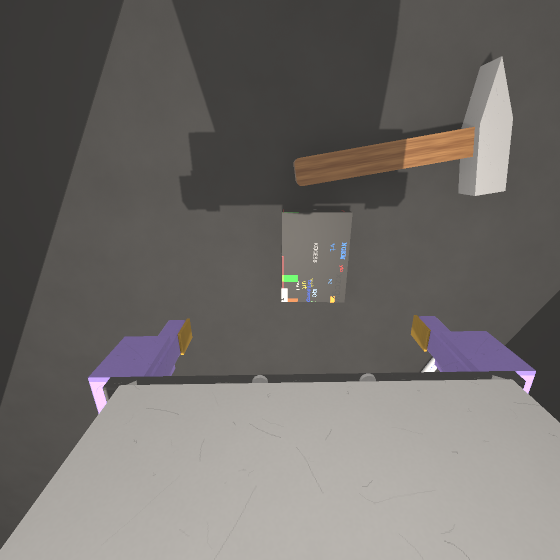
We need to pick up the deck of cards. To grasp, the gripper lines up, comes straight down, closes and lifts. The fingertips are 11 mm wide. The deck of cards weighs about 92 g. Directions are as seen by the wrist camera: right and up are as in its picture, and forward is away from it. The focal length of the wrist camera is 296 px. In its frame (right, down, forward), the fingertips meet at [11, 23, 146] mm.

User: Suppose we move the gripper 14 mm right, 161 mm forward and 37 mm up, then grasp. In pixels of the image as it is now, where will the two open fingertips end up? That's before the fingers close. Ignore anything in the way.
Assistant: [251, 267] and [356, 265]

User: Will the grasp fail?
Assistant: No

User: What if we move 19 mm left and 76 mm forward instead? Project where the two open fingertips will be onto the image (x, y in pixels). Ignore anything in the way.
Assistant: [195, 311] and [340, 309]

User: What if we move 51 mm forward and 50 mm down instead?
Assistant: [214, 391] and [377, 388]

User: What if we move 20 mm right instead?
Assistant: [231, 328] and [451, 324]

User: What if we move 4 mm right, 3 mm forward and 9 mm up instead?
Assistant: [202, 308] and [418, 305]
